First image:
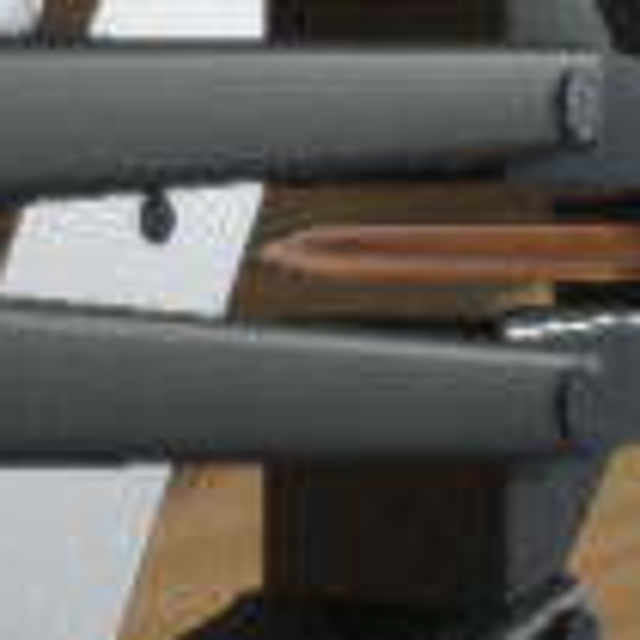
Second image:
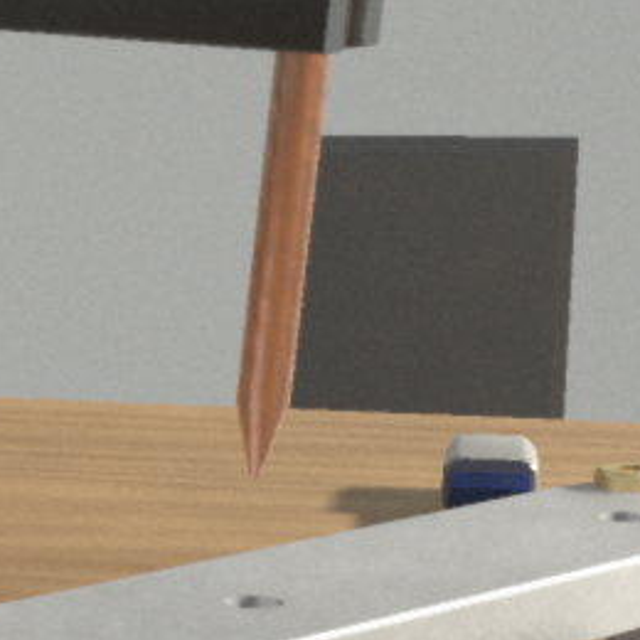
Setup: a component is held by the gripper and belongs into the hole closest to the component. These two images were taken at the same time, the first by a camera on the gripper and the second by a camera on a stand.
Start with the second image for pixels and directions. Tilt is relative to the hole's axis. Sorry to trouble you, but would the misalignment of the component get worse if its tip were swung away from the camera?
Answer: Yes
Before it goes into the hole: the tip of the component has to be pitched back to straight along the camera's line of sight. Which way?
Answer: Toward the lens
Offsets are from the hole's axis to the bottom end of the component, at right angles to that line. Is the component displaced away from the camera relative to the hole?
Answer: No
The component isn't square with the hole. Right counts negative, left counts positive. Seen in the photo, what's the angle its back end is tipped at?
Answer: -5°
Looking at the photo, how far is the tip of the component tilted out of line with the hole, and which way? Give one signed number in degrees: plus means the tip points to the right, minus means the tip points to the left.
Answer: -5°
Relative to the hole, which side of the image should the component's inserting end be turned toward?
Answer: Right
